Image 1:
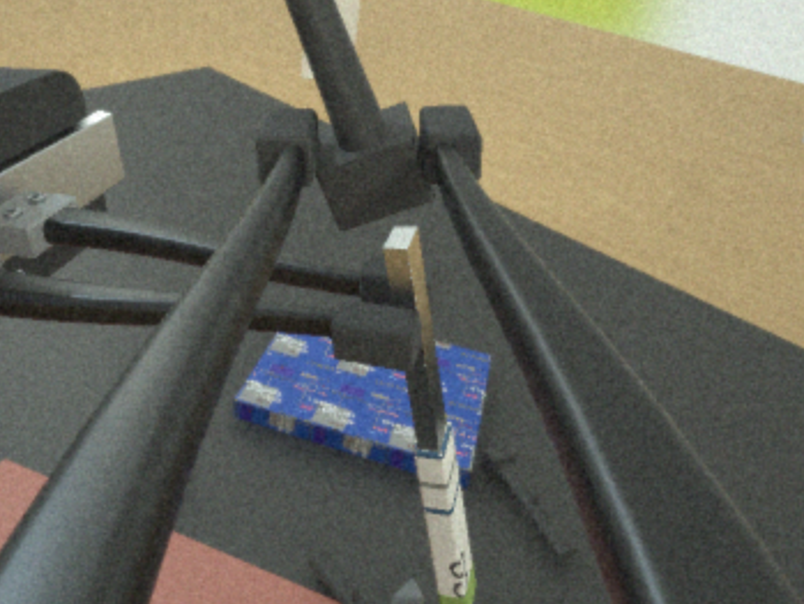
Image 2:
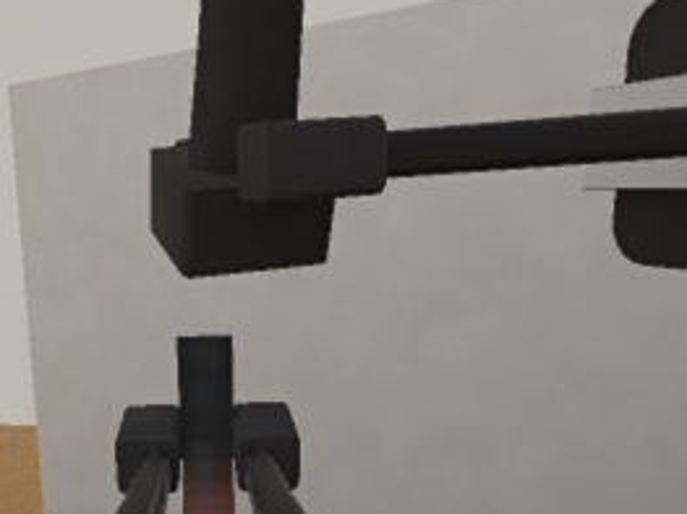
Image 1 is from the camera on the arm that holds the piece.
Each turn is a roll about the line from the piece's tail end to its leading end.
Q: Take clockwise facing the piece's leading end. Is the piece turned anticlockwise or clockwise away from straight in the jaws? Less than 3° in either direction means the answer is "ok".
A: ok
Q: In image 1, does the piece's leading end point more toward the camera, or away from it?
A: away
